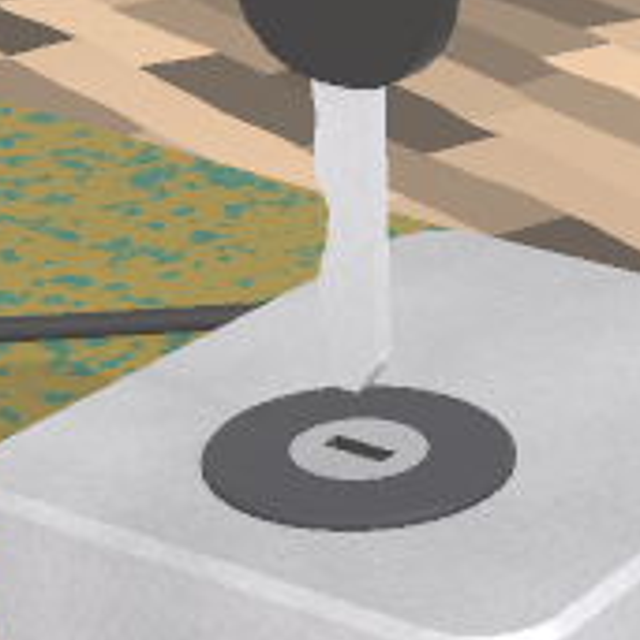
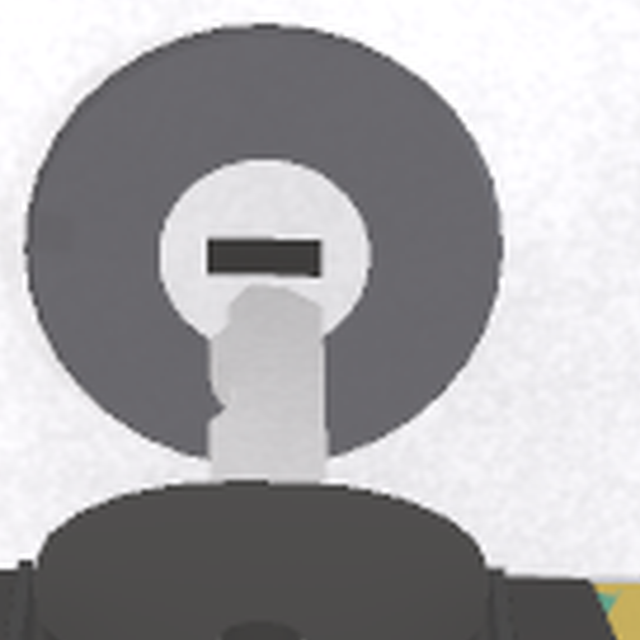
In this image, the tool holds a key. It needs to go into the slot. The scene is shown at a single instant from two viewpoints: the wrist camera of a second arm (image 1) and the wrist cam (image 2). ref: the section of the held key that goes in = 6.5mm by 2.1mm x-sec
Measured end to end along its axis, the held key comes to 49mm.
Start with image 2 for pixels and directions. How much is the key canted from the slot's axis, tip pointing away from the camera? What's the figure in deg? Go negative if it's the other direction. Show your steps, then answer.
If it were straight, the key would be seen about 24° from end-on
It's seen about 22° from end-on
Its rear end leans 24 - 22 = 2° closer to the camera, so its tip points farther from the camera
Final answer: 2
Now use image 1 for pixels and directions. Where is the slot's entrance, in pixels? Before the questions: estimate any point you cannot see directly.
x=359, y=448
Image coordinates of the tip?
x=355, y=386
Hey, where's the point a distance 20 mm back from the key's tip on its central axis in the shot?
x=348, y=169
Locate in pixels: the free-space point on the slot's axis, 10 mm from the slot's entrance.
x=353, y=347
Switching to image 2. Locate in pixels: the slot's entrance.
x=264, y=257
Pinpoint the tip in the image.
x=265, y=302
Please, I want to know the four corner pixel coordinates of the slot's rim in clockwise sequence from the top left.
x=207, y=237, x=322, y=238, x=321, y=276, x=206, y=275
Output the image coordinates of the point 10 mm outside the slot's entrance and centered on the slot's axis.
x=264, y=328
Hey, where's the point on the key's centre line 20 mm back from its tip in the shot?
x=263, y=446
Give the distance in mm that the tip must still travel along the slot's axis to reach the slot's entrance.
6.3 mm
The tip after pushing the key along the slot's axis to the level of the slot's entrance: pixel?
x=264, y=259
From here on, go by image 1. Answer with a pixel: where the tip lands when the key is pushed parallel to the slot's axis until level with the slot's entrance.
x=358, y=449
